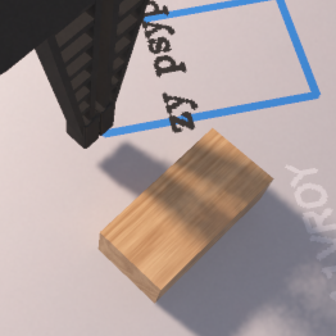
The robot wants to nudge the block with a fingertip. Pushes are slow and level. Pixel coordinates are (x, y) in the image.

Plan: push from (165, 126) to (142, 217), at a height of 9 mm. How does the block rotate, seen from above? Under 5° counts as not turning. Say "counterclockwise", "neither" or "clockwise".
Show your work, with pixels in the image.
In the image, it goes mostly down.
The center of mass is at (183, 214).
The push's line passes left of the center of mass.
Pushing down, left of the center of mass, turns it counterclockwise.
Answer: counterclockwise
